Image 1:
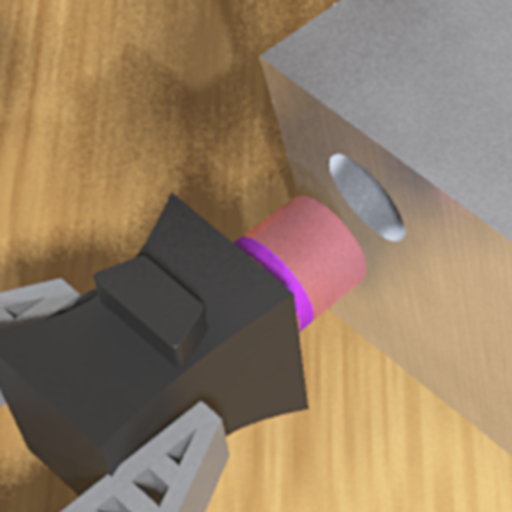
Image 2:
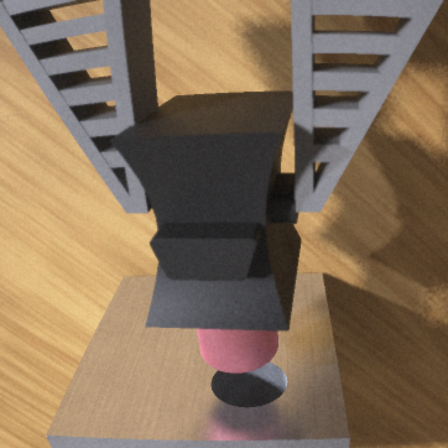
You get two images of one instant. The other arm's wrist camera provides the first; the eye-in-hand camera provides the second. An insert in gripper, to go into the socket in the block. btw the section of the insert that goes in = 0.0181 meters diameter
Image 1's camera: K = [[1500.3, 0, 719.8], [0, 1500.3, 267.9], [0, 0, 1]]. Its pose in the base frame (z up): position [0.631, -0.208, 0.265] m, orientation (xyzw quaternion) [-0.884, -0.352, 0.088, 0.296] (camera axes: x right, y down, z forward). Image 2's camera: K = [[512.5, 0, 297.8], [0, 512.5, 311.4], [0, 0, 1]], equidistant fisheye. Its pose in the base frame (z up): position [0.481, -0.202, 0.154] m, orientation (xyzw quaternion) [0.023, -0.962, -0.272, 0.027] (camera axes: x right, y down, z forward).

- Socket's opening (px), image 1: (367, 198)
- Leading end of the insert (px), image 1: (330, 237)
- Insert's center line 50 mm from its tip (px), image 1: (85, 429)
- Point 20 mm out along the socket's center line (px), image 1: (277, 268)
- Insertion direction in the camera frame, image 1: [0.63, -0.61, 0.48]
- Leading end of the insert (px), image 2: (239, 348)
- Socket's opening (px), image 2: (249, 381)
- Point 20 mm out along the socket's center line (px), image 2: (244, 311)
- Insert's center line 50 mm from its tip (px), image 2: (219, 132)
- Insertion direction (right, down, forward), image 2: [-0.01, 0.85, 0.52]
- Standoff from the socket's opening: 9.9 mm
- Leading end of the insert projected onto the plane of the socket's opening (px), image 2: (242, 382)
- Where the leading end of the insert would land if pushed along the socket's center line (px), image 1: (373, 203)
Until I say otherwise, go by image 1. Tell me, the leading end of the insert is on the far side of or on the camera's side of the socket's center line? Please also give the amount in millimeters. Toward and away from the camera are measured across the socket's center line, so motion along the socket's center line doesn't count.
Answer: Camera's side, 1.0 mm
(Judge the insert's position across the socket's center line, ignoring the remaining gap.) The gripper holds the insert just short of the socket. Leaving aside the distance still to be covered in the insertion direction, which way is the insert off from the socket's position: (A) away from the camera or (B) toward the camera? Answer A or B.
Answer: B
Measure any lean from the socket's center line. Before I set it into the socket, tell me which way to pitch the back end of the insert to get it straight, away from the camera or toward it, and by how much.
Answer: Away from the camera by 3°
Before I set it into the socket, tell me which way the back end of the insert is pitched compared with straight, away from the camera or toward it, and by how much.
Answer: Toward the camera by 3°
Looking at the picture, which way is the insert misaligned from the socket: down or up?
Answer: Down
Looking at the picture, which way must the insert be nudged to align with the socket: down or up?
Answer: Up
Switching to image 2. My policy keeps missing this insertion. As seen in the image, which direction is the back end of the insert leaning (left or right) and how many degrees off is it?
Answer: Left, 2 degrees
